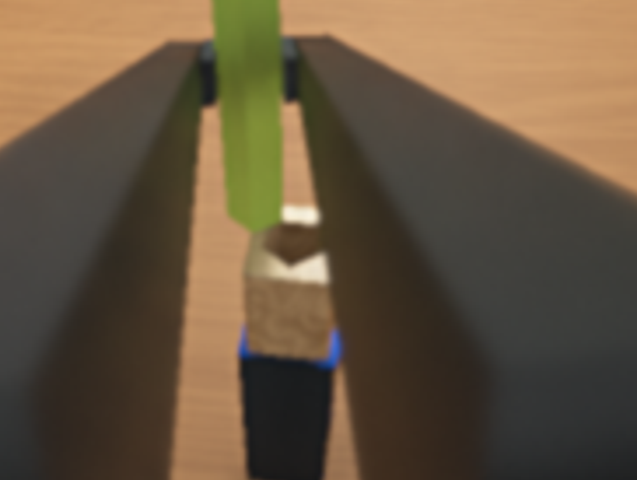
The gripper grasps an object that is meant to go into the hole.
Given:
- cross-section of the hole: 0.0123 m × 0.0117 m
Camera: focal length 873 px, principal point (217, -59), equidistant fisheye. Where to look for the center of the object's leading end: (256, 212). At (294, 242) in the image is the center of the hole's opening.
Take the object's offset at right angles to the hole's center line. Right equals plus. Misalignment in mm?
-7.2 mm

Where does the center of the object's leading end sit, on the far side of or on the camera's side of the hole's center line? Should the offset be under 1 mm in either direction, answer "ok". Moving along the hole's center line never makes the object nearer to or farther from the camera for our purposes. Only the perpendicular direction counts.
Far side

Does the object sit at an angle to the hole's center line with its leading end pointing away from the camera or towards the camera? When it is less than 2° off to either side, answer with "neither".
neither

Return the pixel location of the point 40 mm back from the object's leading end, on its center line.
(249, 51)

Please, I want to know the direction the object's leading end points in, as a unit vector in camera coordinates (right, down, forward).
[0.06, 0.85, 0.52]

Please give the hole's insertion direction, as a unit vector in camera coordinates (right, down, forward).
[0.05, 0.85, 0.52]

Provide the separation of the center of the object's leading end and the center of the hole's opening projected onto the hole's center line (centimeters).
0.05 cm

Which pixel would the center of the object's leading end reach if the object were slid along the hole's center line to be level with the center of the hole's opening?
(256, 213)
